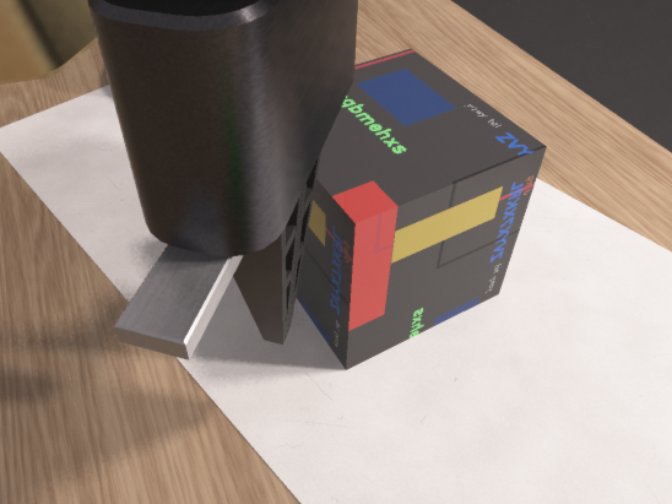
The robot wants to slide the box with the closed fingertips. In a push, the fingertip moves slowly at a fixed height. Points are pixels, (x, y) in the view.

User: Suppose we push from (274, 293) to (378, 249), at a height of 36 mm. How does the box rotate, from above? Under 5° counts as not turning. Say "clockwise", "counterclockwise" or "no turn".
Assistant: counterclockwise
